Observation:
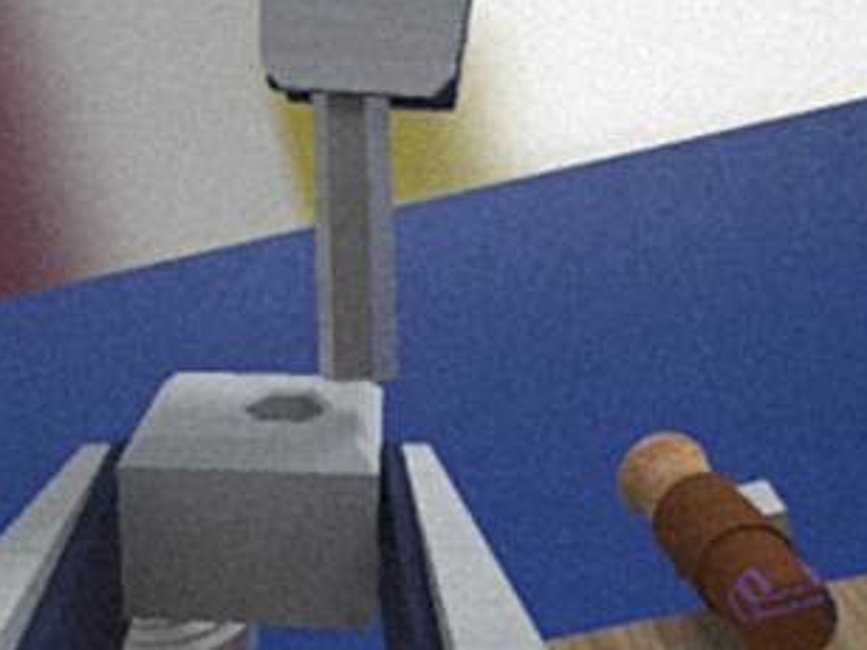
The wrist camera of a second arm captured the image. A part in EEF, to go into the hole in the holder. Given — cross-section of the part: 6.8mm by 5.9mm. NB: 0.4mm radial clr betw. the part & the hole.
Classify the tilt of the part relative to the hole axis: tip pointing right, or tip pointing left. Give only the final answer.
right
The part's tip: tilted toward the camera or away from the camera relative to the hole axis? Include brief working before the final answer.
If it were straight, the part would be seen about 69° from end-on
It's seen about 85° from end-on
Its rear end leans 85 - 69 = 16° away from the camera, so its tip points toward the camera
Answer: toward
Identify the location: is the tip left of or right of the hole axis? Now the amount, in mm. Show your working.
Tip at (358, 379), hole at (285, 404)
Gap along the axis ≈ 3.5 mm
Pushed straight in, it lands at (358, 416)
Its miss has a component of 73.4 px right
Scale that way ≈ 11.29 px/mm
Offset = 73.4 / 11.29 = 6.5 mm
Answer: right, 6.5 mm
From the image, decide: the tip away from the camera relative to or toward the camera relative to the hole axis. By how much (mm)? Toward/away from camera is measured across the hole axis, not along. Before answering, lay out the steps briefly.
Tip at (358, 379), hole at (285, 404)
Gap along the axis ≈ 3.5 mm
Pushed straight in, it lands at (358, 416)
Its miss has a component of 12.6 px toward the camera
Scale that way ≈ 4.43 px/mm
Offset = 12.6 / 4.43 = 2.8 mm
Answer: toward, 2.8 mm
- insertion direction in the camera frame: [0.00, 0.98, 0.20]
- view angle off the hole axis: 68°
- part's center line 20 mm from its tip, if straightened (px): (360, 150)
